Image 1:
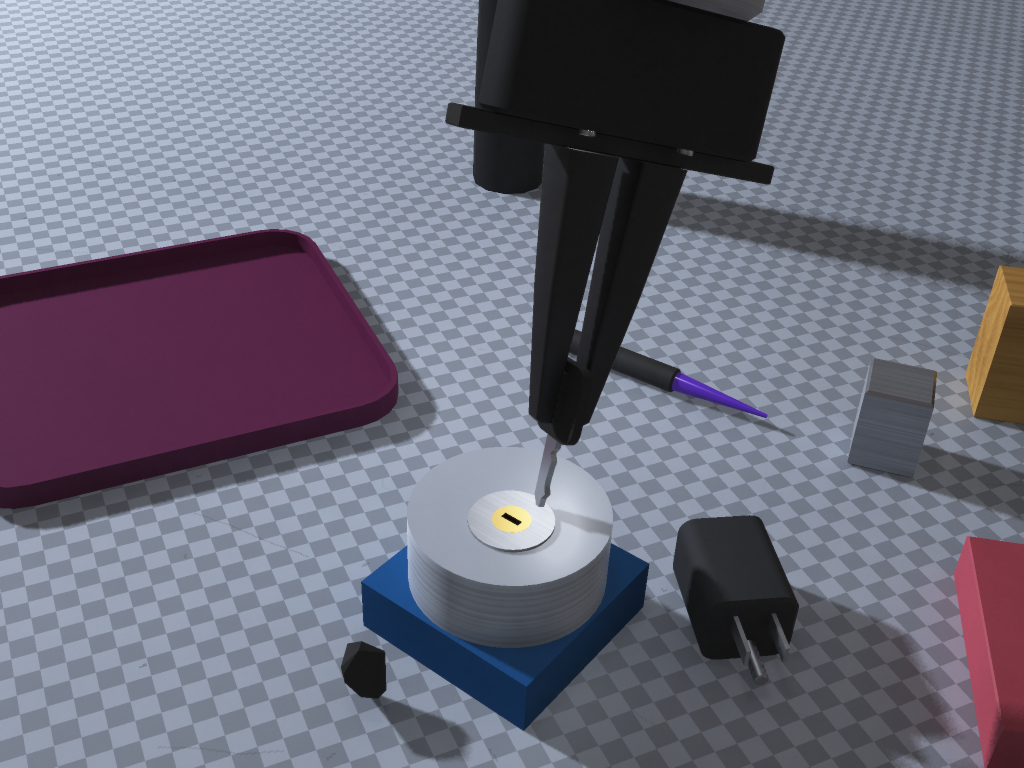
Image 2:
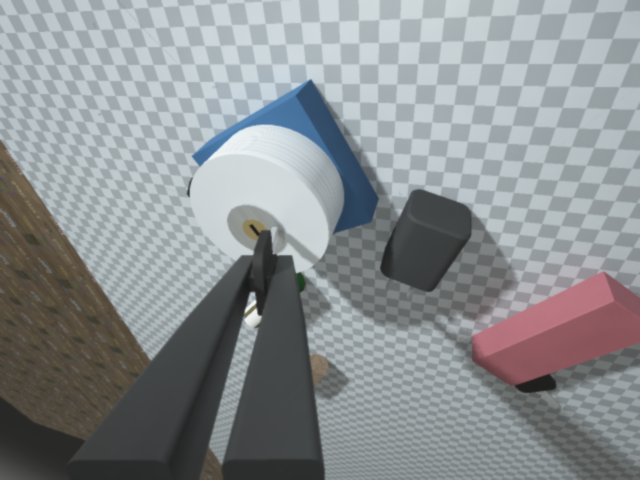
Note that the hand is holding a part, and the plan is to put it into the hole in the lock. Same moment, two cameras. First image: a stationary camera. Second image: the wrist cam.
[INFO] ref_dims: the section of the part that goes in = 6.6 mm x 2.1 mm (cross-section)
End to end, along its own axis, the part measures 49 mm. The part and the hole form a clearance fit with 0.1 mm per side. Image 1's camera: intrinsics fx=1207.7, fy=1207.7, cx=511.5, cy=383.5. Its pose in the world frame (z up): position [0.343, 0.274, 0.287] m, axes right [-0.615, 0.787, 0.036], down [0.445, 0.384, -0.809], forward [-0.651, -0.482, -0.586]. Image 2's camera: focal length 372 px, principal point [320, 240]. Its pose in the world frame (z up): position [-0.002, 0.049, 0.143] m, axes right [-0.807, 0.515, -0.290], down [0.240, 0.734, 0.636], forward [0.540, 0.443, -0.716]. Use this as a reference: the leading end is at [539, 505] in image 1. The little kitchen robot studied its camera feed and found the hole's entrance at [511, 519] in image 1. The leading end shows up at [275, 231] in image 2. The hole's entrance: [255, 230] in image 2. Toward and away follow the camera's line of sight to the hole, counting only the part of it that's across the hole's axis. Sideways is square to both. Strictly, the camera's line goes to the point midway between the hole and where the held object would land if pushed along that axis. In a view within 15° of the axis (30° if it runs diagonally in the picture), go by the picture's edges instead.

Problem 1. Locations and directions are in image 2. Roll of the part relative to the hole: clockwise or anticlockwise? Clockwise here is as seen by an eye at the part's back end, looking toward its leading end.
Clockwise

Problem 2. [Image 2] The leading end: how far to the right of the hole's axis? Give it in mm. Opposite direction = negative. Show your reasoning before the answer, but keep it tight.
Leading end at [275, 231], hole at [255, 230]
Gap along the axis ≈ 0.7 mm
Pushed straight in, it lands at [276, 230]
Its miss has a component of 17.8 px to the right
Scale that way ≈ 2.25 px/mm
Offset = 17.8 / 2.25 = 7.9 mm
Answer: 7.9

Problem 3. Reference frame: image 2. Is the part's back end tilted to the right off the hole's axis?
Yes

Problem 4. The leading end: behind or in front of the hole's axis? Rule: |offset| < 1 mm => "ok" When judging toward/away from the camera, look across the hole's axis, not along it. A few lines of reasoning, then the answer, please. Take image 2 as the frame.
Image 2: leading end at [275, 231], hole at [255, 230]
Image 1: leading end at [539, 505], hole at [511, 519]
Let g be the gap along the axis, d the offset away from image 2's camera, and s the offset to the right in image 2
s ≈ 7.9 mm
In image 2 it looks -4.6 mm out along the axis: 0.74 g + 0.67 d - 0.02 s = -4.6
In image 1 it looks 4.8 mm out along the axis: 0.74 g - 0.67 d - 0.09 s = 4.8
Solving: g = 0.7 mm, d = -7.4 mm
Answer: In front

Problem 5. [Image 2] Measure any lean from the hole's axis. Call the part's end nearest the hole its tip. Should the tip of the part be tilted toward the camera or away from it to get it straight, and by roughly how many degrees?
Toward the camera, 23°
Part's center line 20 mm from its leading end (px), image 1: [552, 447]
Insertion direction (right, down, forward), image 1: [-0.04, 0.81, 0.59]
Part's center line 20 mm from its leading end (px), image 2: [270, 251]
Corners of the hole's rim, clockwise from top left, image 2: [248, 225], [252, 223], [261, 235], [257, 236]
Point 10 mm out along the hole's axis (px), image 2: [245, 244]
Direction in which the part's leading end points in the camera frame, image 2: [0.00, -0.42, 0.91]
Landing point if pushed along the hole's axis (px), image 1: [539, 507]
